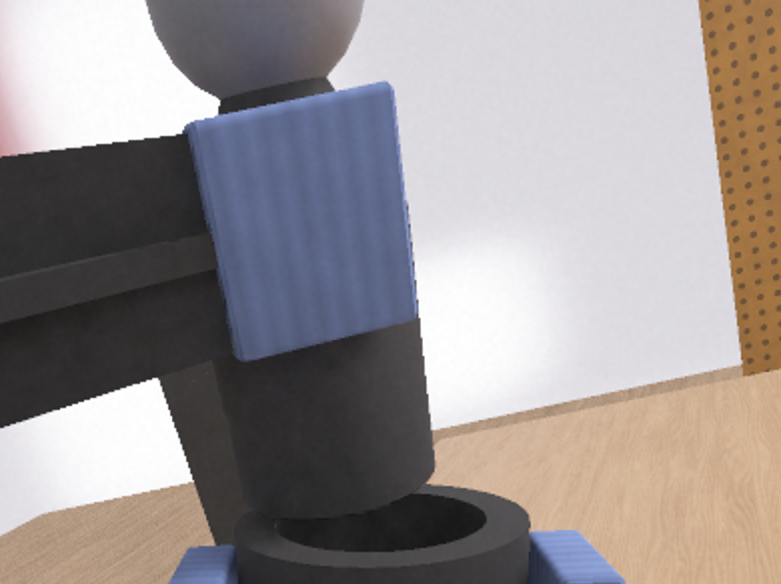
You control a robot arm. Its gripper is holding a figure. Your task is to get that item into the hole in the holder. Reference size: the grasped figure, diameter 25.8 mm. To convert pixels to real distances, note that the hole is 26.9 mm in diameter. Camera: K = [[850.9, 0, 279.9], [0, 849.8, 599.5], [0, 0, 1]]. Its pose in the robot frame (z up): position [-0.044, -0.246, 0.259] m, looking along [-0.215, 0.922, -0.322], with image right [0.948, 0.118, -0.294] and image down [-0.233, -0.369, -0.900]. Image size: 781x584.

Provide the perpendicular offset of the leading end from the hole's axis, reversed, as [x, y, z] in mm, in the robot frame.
[5.3, -5.4, -1.2]

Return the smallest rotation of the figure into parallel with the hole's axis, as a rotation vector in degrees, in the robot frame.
[-8, 6, 2]

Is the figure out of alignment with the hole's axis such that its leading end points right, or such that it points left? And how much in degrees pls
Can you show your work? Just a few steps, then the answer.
Leading end at (337, 480)
50 mm back along its center line: (265, 41)
If it were straight, that would be at (318, 42)
The difference has a component of 50.4 px left
At about 9.21 px/mm, that's 50.4 / 9.21 = 5.5 mm
Its tail end leans asin(5.5 / 50) = 6° that way, so its leading end points right
Answer: Right, 6°

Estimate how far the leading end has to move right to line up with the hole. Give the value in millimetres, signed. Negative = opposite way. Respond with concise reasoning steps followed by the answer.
Leading end at (337, 480), hole at (379, 519)
Gap along the axis ≈ 3.9 mm
Pushed straight in, it lands at (339, 509)
Its miss has a component of 39.4 px left
Scale that way ≈ 7.64 px/mm
Offset = 39.4 / 7.64 = 5.2 mm
Answer: 5.2

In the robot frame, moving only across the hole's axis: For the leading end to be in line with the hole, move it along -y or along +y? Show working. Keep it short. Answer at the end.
Move right ≈ 5.2 mm, along [0.97, 0.04, -0.23]
Move farther from the camera ≈ -5.6 mm, along [-0.04, 1.00, 0.01]
y: 5.2 × 0.04 + -5.6 × 1.0 = -5.4 mm
Answer: -y

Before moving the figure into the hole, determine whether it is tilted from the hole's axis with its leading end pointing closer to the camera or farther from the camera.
Farther

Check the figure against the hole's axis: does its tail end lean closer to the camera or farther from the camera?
Closer

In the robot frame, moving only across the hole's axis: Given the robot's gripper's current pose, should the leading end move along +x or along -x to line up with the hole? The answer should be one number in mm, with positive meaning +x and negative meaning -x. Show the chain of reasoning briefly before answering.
Move right ≈ 5.2 mm, along [0.97, 0.04, -0.23]
Move farther from the camera ≈ -5.6 mm, along [-0.04, 1.00, 0.01]
x: 5.2 × 0.97 + -5.6 × -0.04 = 5.3 mm
Answer: 5.3

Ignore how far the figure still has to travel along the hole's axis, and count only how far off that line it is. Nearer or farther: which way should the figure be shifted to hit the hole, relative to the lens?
Nearer

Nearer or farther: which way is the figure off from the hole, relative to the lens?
Farther

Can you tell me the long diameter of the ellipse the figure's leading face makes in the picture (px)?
187 px

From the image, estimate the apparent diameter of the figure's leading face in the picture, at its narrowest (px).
67 px

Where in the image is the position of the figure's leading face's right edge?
(431, 466)

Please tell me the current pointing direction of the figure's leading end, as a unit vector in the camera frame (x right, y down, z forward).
[0.18, 0.86, 0.47]

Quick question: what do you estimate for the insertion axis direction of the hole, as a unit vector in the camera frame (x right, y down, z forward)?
[0.07, 0.93, 0.36]
